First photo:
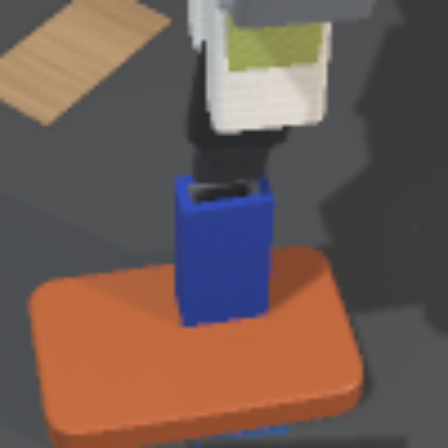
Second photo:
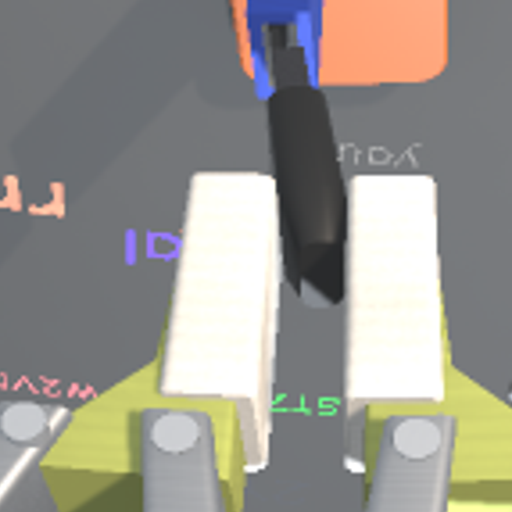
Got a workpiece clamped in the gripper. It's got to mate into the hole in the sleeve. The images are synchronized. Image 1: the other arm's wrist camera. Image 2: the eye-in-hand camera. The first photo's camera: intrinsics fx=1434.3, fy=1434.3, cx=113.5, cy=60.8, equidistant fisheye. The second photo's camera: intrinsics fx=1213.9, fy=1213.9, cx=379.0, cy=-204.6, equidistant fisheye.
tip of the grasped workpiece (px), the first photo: (226, 173)
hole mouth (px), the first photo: (223, 189)
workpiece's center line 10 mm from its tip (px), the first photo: (234, 138)
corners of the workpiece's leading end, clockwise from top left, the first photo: (191, 164), (258, 161), (262, 182), (194, 185)
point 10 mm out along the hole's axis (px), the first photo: (224, 149)
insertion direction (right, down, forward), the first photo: [0.04, 0.75, 0.66]
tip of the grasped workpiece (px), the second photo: (289, 80)
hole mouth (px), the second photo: (282, 56)
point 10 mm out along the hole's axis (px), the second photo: (278, 104)
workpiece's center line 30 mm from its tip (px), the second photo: (314, 229)
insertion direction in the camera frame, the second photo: [0.00, -0.49, 0.87]
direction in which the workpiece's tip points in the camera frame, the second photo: [-0.16, -0.40, 0.90]
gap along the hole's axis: 5.3 mm
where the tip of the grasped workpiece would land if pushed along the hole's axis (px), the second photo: (291, 55)
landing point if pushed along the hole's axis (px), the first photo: (226, 194)

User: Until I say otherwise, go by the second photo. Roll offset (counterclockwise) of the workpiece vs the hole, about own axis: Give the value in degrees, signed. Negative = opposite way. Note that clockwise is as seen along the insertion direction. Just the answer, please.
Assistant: -2

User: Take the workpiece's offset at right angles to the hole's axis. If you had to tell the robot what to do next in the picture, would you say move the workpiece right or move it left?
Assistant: I'd say move it left.

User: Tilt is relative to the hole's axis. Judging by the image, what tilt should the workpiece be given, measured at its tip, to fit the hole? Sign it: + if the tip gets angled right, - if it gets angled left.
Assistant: 8°

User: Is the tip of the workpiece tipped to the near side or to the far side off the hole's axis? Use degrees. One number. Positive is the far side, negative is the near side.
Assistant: +7

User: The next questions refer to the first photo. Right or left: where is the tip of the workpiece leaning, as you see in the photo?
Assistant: left

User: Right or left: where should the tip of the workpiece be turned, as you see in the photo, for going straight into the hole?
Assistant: right
